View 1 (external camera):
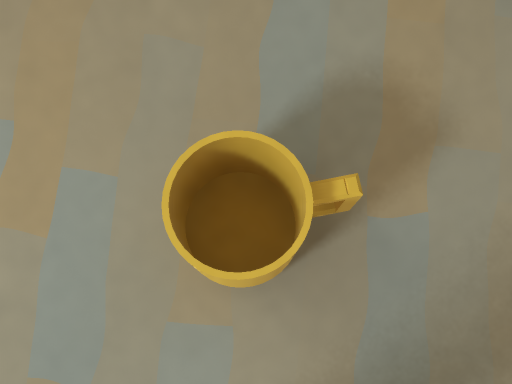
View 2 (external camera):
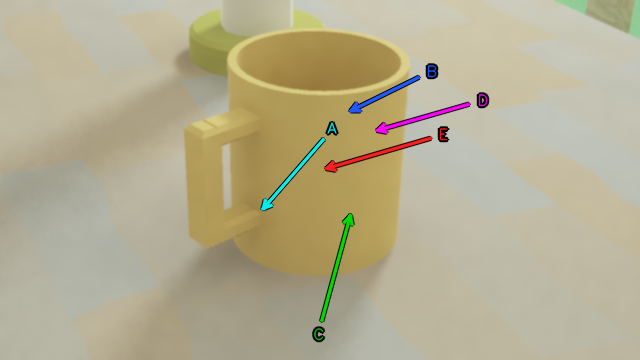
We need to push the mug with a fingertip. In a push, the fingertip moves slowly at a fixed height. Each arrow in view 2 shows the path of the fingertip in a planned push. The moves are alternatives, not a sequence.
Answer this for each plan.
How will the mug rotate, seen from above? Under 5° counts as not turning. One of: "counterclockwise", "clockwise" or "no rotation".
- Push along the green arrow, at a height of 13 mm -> counterclockwise
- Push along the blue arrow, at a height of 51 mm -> no rotation
